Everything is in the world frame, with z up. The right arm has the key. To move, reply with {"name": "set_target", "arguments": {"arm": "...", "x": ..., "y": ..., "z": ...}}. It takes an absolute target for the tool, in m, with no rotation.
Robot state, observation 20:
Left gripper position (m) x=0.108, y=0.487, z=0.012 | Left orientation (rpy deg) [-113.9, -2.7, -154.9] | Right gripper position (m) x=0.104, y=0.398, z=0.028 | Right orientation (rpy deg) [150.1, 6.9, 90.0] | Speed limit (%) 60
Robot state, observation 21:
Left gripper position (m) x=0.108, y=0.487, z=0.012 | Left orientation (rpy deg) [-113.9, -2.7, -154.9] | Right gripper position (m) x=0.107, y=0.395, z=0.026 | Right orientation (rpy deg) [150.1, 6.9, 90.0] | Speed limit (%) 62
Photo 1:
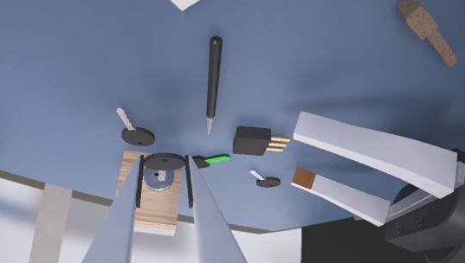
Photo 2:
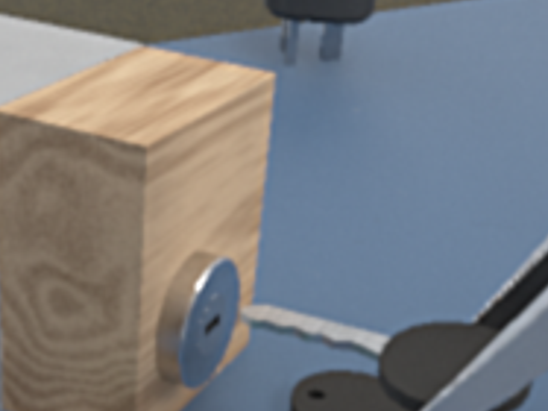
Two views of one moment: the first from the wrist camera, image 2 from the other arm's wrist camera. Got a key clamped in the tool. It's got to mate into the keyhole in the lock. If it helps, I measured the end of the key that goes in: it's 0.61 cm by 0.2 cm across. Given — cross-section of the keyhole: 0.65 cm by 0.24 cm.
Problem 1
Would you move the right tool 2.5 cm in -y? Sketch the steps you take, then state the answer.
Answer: Now at x=0.107, y=0.395, z=0.026
Move by x=0.000, y=-0.025, z=0.000
x: 0.107 + 0.000 = 0.107
y: 0.395 - 0.025 = 0.370
z: 0.026 + 0.000 = 0.026
Answer: {"name": "set_target", "arguments": {"arm": "right", "x": 0.107, "y": 0.370, "z": 0.026}}
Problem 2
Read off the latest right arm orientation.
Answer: [150.1, 6.9, 90.0]
